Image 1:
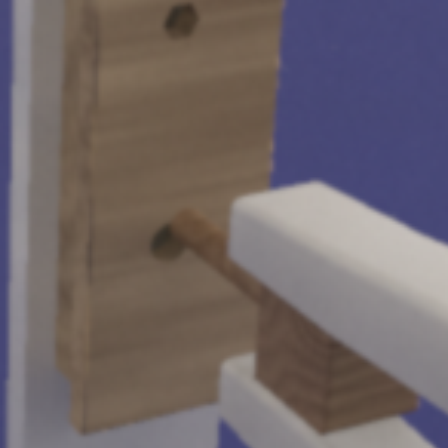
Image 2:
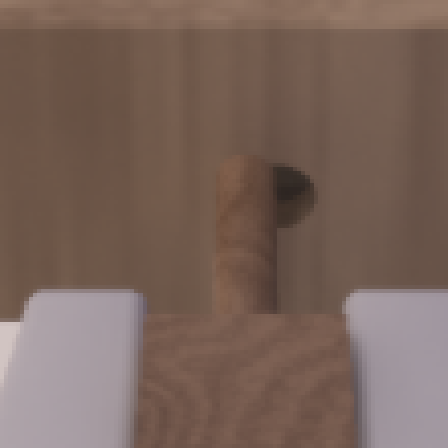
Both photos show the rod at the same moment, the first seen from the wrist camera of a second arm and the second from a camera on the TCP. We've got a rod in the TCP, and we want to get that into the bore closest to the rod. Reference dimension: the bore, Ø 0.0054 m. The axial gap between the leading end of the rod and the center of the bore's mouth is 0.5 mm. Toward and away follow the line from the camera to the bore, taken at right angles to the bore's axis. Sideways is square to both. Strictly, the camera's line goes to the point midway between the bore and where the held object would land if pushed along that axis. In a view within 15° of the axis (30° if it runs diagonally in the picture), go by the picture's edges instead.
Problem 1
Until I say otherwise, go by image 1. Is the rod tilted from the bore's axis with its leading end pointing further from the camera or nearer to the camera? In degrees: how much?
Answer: 0°
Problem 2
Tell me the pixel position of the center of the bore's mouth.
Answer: [169, 242]
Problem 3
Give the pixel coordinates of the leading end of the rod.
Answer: [185, 223]
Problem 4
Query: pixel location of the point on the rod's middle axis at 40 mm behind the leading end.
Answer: [374, 372]
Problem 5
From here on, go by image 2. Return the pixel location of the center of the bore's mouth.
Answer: [278, 197]
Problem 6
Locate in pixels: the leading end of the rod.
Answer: [246, 179]
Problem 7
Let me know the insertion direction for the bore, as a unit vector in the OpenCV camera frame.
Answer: [0.00, -0.44, 0.90]
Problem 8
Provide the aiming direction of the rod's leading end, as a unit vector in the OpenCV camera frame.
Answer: [0.00, -0.44, 0.90]
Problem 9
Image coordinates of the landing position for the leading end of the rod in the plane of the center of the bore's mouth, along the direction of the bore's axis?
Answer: [246, 175]
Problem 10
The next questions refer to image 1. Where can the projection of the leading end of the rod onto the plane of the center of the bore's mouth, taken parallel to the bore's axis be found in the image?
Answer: [183, 222]
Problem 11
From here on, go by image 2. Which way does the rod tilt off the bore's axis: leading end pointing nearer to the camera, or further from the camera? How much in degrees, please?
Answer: 0°
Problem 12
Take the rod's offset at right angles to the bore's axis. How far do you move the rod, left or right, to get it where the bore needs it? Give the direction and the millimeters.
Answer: 2 mm right
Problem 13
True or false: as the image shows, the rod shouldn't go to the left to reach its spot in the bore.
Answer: True
